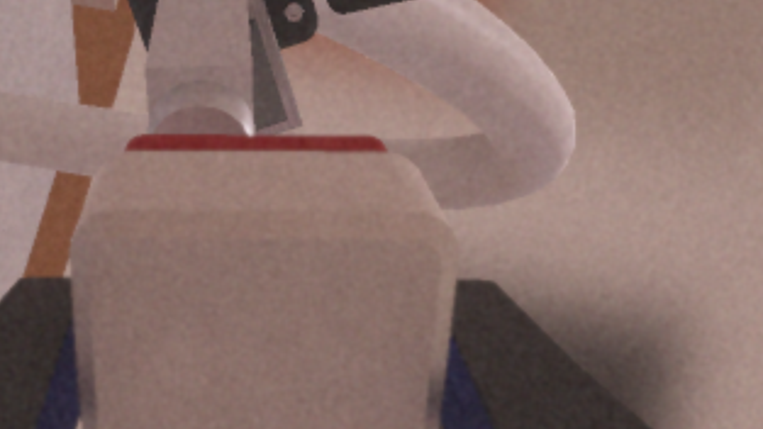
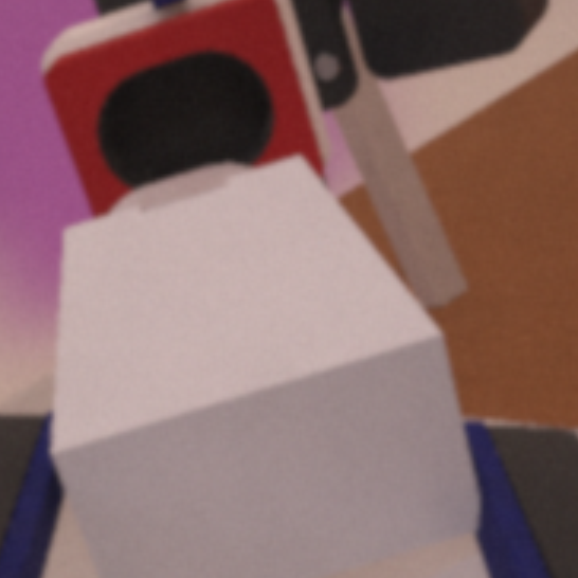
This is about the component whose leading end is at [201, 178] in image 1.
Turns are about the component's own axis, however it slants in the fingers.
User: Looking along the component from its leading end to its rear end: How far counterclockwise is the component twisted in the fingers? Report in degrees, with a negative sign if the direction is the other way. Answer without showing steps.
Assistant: -17

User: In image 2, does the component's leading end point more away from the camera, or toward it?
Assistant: away

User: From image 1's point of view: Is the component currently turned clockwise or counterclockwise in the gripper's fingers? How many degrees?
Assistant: clockwise, 17°

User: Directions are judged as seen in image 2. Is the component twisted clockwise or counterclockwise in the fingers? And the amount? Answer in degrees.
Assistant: counterclockwise, 17°
